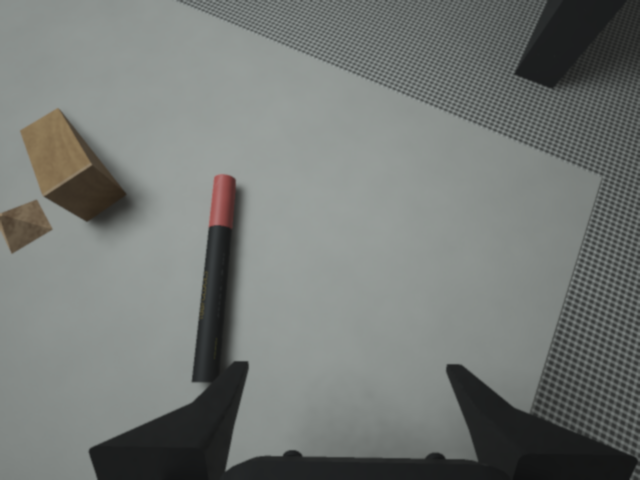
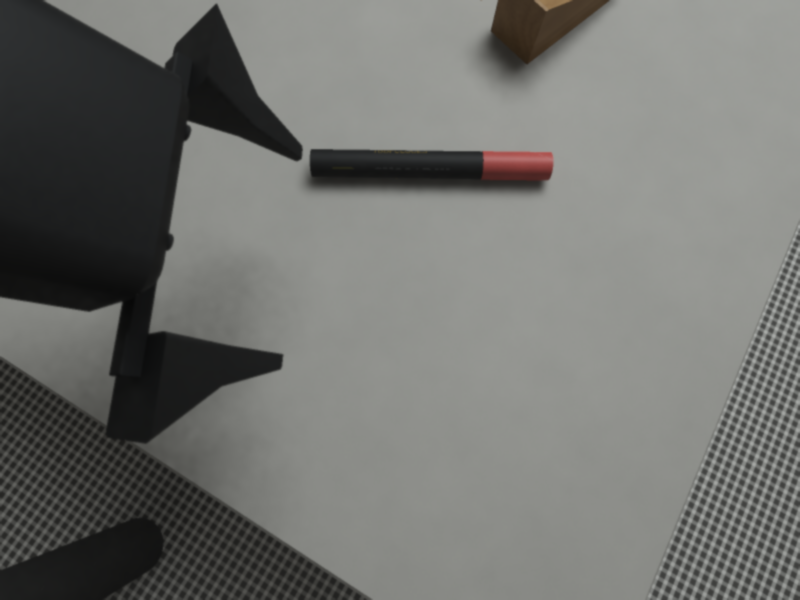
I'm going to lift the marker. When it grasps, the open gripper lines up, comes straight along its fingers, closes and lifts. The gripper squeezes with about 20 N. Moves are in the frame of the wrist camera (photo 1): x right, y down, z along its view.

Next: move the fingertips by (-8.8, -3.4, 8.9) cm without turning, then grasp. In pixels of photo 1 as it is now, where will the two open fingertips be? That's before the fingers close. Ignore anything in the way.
(146, 266) and (266, 267)

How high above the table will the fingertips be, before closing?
1.1 cm

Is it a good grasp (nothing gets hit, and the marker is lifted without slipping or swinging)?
Yes
